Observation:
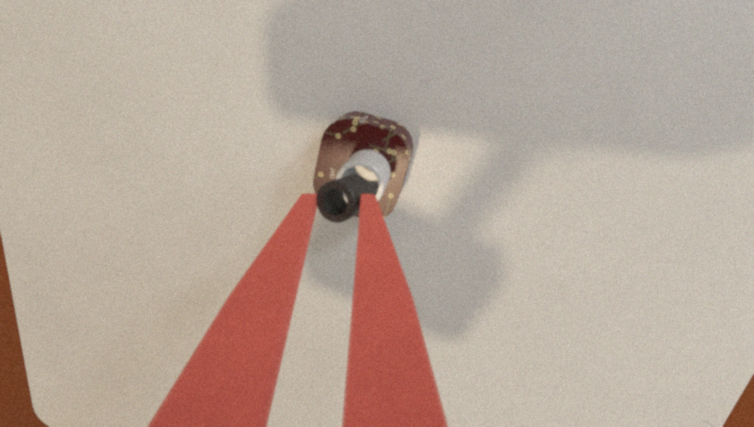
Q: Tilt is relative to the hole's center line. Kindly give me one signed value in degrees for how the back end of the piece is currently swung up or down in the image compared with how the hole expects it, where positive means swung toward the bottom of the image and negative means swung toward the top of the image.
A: -9°
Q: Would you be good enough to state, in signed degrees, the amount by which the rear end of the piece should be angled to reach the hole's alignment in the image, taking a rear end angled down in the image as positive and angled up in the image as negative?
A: +9°
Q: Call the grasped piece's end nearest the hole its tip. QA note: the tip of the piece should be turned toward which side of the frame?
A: Left
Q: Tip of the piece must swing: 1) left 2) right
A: 1
